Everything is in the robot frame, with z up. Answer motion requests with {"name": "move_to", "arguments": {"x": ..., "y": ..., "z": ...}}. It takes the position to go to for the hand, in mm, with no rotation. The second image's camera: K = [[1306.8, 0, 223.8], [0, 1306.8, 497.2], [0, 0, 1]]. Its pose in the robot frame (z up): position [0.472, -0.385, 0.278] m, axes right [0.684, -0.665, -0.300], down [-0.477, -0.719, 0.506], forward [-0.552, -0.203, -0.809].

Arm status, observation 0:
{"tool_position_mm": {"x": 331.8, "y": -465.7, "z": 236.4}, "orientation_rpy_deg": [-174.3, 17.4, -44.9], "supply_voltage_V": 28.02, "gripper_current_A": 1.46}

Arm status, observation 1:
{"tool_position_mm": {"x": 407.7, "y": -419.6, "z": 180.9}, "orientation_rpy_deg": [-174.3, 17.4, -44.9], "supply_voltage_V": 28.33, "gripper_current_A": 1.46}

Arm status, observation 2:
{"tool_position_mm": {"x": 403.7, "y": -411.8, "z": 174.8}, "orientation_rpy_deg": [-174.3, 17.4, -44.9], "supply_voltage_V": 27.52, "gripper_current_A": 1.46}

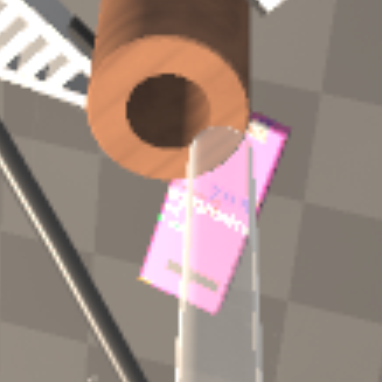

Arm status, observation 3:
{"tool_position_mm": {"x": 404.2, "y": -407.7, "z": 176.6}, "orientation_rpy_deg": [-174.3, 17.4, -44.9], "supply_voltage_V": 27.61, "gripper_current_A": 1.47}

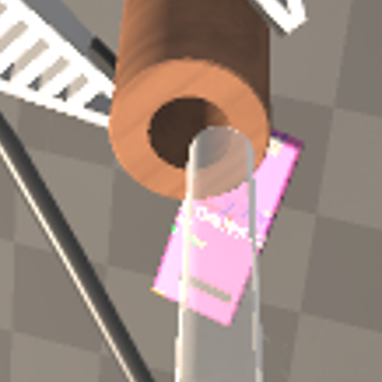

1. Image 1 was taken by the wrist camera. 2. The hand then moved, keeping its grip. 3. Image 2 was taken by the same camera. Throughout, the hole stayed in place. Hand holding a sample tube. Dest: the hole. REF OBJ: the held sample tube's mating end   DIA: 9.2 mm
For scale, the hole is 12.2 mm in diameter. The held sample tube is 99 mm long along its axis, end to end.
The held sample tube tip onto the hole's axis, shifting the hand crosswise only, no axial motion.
{"name": "move_to", "arguments": {"x": 400.7, "y": -404.9, "z": 177.8}}
